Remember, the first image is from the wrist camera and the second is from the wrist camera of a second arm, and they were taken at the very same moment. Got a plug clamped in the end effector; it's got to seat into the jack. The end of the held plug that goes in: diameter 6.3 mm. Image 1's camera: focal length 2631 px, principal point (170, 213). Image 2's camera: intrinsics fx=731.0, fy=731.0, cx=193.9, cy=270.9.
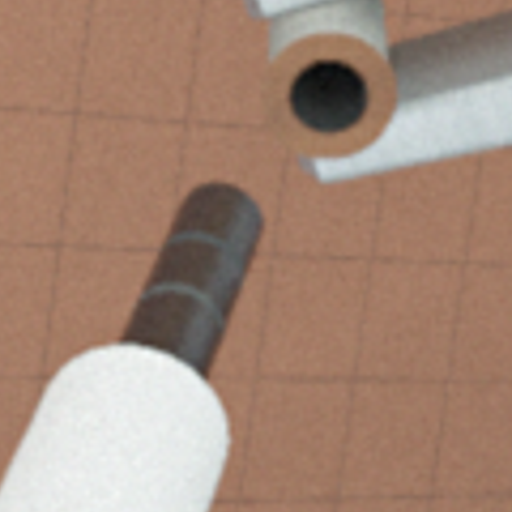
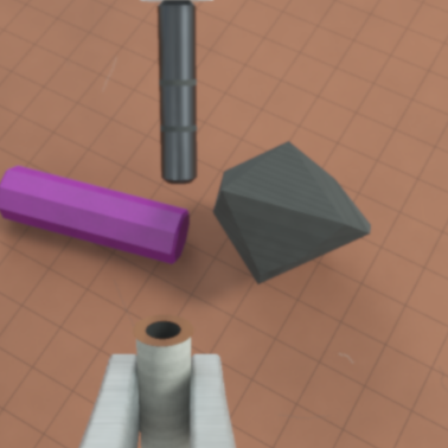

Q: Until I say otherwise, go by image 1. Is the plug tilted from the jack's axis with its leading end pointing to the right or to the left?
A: right
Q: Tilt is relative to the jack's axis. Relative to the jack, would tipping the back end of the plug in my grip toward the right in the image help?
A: Yes
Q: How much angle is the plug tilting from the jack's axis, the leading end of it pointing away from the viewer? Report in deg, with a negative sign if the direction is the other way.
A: -4
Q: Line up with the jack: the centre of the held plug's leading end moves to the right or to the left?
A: right
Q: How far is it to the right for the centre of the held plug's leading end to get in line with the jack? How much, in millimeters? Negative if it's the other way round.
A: 8
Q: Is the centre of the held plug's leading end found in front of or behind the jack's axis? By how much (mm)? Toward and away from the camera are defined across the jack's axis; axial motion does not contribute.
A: 0 mm
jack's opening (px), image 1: (329, 96)
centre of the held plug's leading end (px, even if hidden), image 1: (223, 215)
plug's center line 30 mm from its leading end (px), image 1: (134, 430)
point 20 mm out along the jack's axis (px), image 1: (331, 192)
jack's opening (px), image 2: (163, 330)
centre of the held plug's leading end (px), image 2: (179, 182)
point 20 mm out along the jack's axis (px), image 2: (161, 229)
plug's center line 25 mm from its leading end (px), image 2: (176, 32)
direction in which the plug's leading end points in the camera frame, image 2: [0.01, 0.96, 0.29]
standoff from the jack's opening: 26 mm
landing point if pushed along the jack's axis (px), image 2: (180, 310)
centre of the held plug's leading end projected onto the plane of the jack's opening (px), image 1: (231, 89)
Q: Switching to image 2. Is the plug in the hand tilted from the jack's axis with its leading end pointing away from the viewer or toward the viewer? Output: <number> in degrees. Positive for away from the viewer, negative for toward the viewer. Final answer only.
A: -10
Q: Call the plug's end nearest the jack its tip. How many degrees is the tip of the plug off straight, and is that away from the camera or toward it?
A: 10°, toward the camera
